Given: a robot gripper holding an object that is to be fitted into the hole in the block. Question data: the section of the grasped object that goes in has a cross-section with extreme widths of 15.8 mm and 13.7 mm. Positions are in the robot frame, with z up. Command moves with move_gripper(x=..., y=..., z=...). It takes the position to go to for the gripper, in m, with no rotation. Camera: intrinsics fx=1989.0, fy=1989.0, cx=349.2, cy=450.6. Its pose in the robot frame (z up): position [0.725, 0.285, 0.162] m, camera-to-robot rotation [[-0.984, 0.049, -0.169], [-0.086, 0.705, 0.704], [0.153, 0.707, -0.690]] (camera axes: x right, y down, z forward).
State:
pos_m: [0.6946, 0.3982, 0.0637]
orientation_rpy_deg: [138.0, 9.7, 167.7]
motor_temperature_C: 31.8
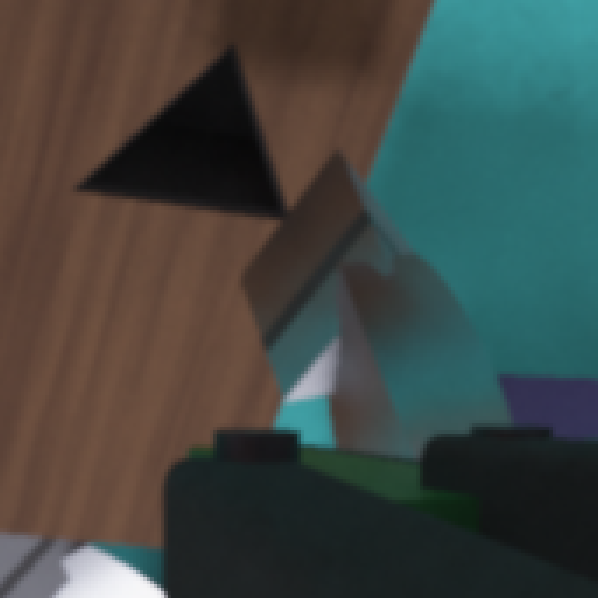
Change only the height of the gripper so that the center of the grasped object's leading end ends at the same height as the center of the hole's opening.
move_gripper(x=0.6946, y=0.3982, z=0.0519)

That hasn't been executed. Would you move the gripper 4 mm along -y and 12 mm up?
move_gripper(x=0.6946, y=0.3942, z=0.0757)
